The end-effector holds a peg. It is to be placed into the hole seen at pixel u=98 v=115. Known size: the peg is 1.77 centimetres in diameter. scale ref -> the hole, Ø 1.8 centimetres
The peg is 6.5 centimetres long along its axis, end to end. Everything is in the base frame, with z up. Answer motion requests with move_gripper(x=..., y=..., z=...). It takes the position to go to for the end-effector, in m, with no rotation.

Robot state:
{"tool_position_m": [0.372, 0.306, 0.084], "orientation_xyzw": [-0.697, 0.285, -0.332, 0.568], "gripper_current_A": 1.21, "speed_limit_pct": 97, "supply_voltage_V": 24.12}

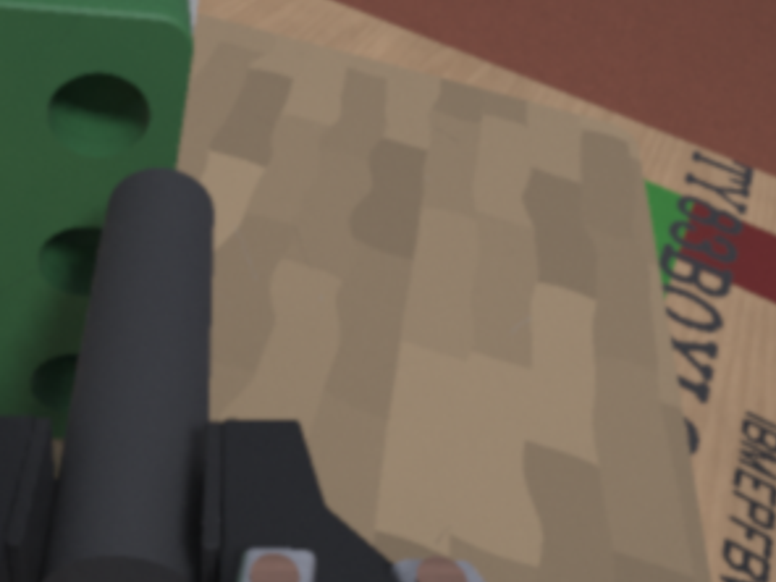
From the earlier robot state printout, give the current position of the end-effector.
[0.372, 0.306, 0.084]
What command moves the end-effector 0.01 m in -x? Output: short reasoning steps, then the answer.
Now at [0.372, 0.306, 0.084]
Move by [-0.010, 0.000, 0.000]
x: 0.372 - 0.010 = 0.362
y: 0.306 + 0.000 = 0.306
z: 0.084 + 0.000 = 0.084
Answer: move_gripper(x=0.362, y=0.306, z=0.084)
